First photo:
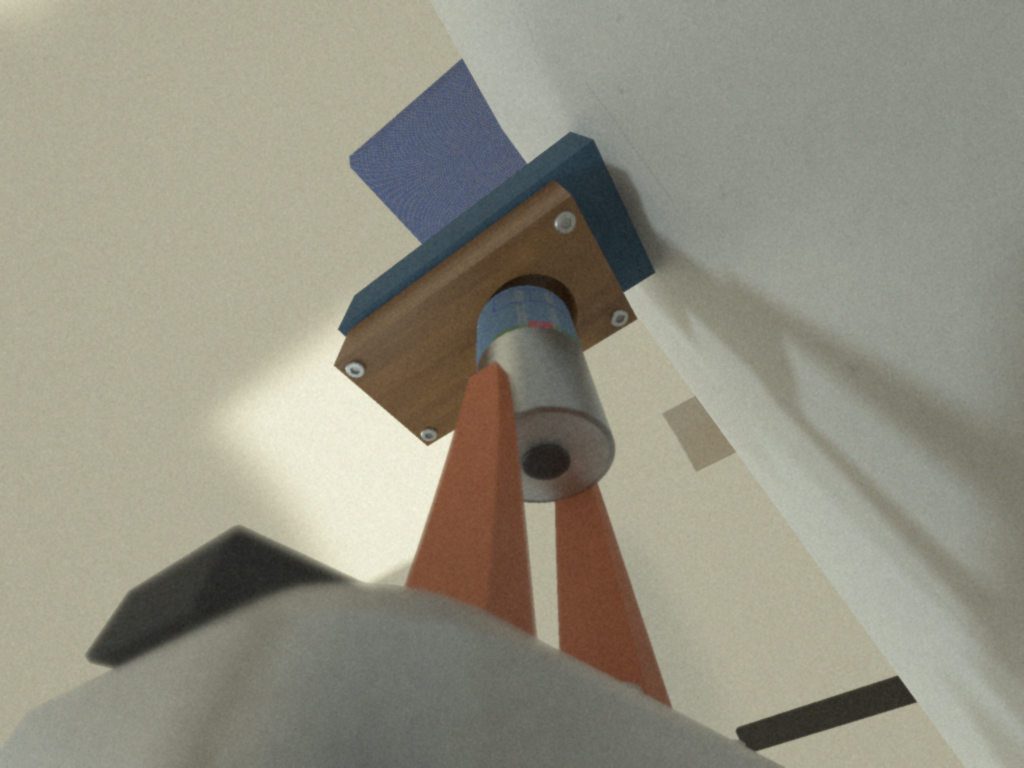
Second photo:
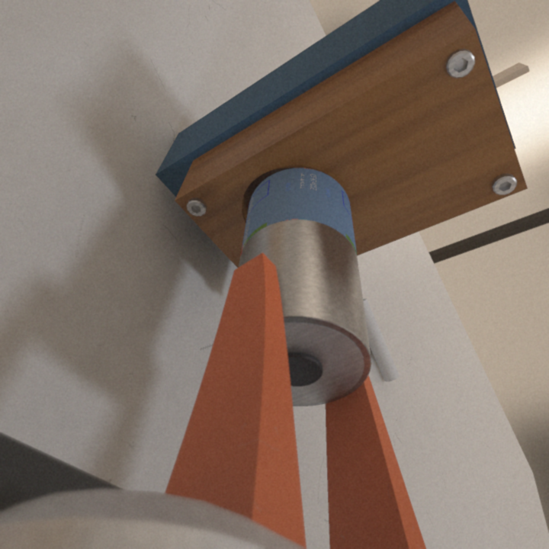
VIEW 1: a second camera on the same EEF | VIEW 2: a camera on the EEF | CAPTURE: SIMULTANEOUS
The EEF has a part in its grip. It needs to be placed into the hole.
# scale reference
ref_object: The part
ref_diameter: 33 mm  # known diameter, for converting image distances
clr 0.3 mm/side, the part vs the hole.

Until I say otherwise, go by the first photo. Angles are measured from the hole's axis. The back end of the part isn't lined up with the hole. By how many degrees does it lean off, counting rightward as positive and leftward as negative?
-4°
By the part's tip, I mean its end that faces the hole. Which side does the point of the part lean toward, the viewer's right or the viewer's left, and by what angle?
The viewer's right, 4°
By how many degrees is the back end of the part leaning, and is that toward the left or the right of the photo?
4°, toward the left.
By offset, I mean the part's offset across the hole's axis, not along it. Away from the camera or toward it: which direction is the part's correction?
Toward the camera.
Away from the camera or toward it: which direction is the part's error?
Away from the camera.
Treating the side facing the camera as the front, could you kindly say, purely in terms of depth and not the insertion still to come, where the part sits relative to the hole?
Behind it
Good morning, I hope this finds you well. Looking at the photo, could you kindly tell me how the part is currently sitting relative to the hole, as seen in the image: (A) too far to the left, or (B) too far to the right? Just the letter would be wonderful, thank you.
A
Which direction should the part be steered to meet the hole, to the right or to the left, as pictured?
It should be steered to the right.
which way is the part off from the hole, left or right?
left
